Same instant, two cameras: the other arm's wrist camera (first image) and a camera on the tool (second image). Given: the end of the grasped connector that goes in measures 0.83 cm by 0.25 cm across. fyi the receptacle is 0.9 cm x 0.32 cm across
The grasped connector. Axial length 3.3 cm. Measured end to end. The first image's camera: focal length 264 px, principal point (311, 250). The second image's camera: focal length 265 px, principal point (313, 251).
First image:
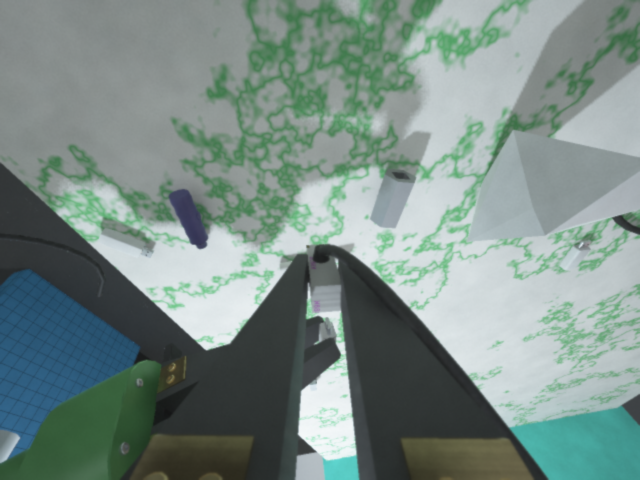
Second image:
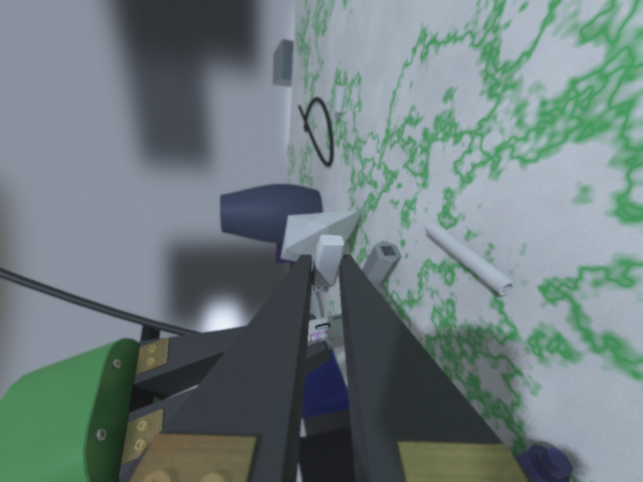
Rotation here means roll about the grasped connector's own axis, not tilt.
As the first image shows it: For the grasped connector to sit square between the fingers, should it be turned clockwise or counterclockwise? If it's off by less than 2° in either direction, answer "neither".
Counterclockwise
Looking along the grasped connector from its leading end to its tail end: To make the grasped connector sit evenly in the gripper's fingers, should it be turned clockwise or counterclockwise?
Counterclockwise
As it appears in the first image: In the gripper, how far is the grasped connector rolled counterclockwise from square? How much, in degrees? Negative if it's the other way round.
-6
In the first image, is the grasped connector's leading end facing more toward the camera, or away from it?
Toward
